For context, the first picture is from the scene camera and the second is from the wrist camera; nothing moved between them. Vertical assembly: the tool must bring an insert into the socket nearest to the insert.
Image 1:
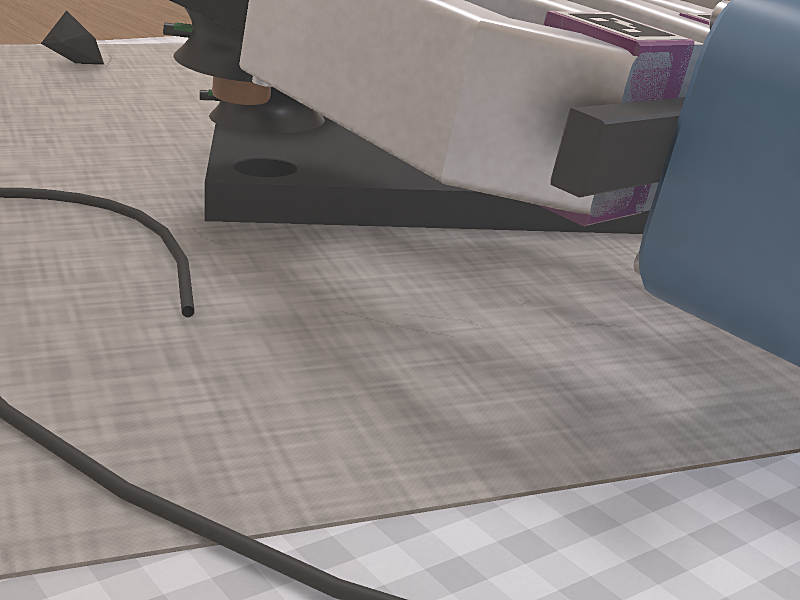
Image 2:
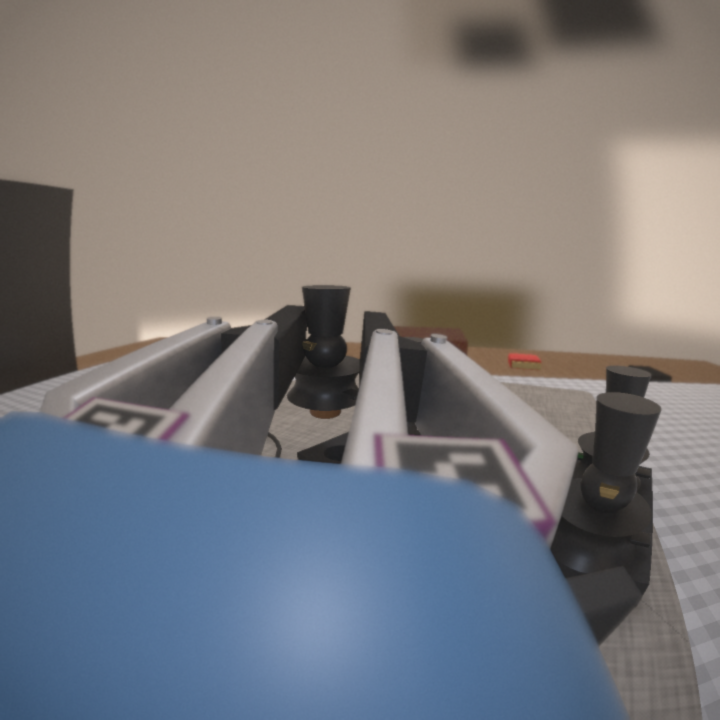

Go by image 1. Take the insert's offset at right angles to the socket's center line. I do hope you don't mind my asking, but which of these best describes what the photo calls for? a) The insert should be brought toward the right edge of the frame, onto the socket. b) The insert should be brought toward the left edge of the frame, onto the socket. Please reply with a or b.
a
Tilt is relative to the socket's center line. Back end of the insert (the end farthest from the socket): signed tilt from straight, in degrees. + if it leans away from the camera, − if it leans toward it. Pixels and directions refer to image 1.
-2°
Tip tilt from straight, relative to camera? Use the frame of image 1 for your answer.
2° away from the camera.
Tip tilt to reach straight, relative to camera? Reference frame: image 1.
2° toward the camera.
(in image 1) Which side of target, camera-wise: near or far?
Near.
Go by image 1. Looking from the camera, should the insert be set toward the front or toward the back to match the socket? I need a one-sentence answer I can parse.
It should be set toward the back.
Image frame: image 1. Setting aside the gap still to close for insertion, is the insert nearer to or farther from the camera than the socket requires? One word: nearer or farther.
nearer
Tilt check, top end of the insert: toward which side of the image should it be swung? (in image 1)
Left
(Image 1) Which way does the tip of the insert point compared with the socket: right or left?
Left
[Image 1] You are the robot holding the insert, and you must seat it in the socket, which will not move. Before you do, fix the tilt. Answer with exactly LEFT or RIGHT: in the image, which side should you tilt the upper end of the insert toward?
LEFT
